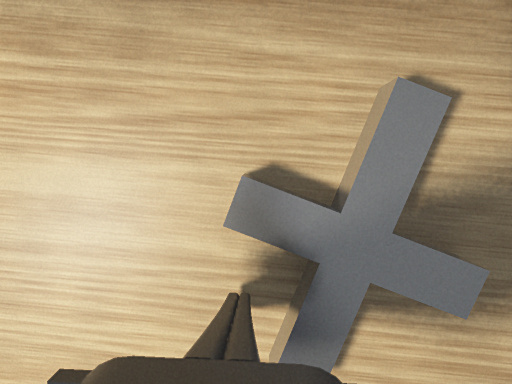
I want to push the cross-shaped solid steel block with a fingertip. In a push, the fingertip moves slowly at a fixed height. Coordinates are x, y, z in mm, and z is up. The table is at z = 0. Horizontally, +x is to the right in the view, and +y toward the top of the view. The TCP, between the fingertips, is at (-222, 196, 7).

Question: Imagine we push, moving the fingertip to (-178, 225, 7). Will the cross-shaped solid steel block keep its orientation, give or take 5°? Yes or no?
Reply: Yes
